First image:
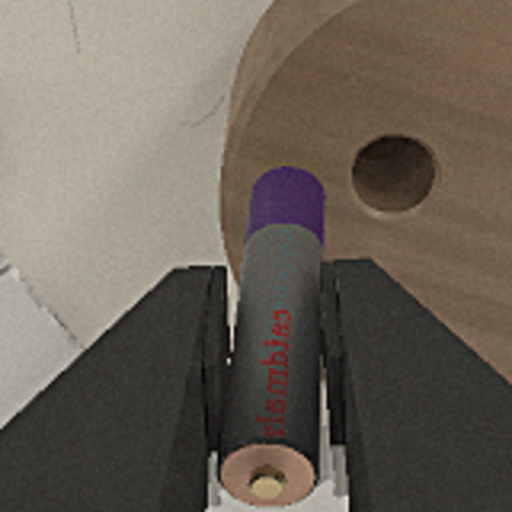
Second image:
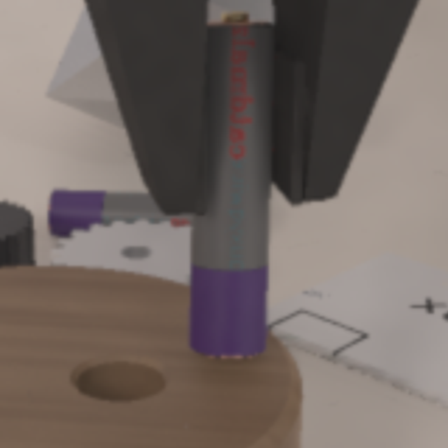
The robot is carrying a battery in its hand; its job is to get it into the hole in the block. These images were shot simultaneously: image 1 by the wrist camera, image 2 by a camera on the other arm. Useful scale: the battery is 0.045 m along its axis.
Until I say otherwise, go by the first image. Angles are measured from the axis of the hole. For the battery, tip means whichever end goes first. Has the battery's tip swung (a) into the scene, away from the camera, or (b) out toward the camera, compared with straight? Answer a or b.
b

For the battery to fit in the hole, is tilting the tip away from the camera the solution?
Yes

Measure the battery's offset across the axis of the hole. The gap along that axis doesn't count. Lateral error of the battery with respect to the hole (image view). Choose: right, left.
Left

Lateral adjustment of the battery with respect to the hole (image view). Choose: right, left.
Right

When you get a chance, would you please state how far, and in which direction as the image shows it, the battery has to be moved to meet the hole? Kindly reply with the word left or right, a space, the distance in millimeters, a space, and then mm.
right 15.2 mm

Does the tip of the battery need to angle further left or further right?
Further left

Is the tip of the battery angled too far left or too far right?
Too far right

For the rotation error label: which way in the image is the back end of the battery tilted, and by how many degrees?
Left, 5°
